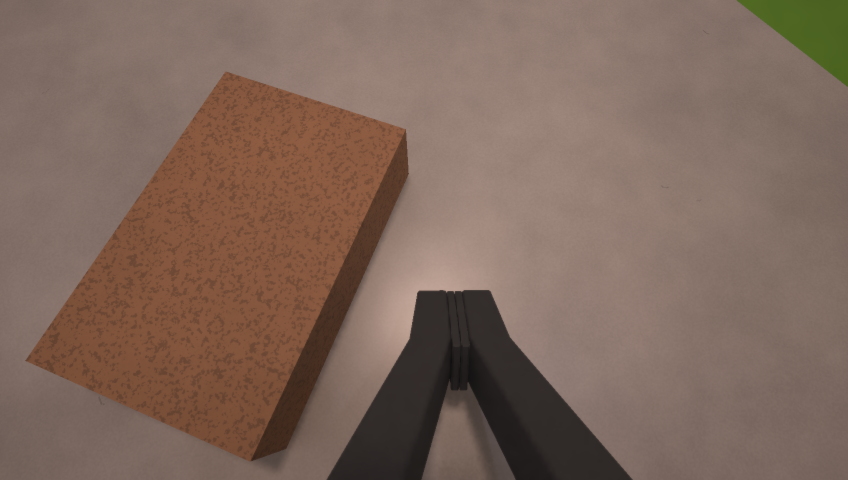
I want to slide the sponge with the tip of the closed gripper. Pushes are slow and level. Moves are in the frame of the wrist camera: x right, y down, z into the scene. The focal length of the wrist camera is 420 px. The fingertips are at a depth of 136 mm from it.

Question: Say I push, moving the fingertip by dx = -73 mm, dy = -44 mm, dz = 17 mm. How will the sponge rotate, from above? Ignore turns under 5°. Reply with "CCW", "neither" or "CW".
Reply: CCW
